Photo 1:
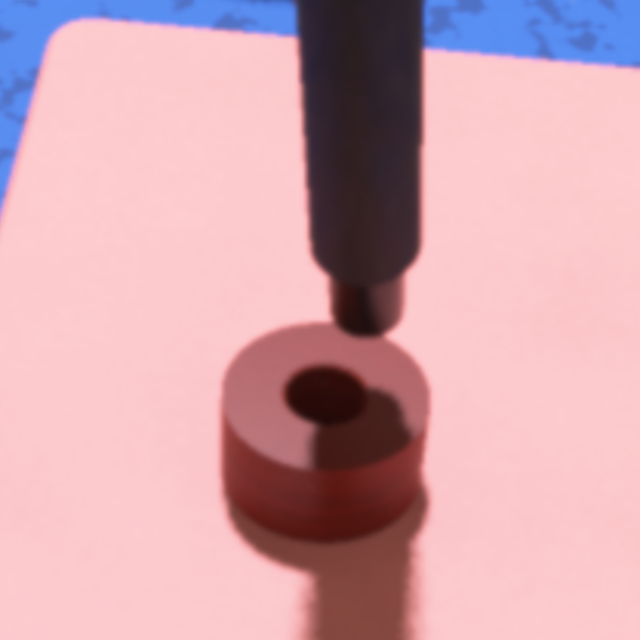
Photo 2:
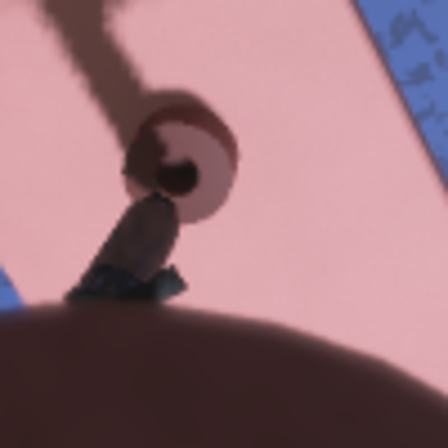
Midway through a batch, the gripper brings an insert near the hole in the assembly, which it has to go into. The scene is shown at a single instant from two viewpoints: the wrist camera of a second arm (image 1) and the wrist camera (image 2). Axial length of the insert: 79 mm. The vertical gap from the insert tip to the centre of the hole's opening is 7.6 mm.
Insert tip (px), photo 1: [367, 311]
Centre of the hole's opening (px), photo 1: [326, 394]
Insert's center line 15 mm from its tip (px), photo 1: [363, 169]
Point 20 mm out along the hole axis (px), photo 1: [340, 193]
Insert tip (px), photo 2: [158, 211]
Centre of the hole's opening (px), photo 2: [176, 175]
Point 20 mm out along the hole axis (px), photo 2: [154, 232]
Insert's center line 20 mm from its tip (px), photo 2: [134, 254]
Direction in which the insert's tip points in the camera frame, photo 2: [0.29, -0.30, 0.91]
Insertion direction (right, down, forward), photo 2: [0.29, -0.43, 0.85]
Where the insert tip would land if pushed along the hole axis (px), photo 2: [166, 191]
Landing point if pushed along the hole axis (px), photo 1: [360, 382]
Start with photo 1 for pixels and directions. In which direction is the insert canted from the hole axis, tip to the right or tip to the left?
Right
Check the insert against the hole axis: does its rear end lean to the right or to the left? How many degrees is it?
5° left
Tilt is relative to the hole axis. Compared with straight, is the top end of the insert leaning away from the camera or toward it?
Toward
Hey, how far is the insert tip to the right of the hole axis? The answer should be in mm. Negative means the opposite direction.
+2.8
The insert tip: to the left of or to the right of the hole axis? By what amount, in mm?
2.8 mm right
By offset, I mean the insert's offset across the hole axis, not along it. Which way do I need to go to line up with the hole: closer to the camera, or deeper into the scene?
Closer to the camera.
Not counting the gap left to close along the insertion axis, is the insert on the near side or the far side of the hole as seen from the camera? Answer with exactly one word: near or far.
far
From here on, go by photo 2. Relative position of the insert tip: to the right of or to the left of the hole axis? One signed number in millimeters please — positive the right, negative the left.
-0.5
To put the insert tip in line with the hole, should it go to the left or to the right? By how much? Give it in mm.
0.5 mm right
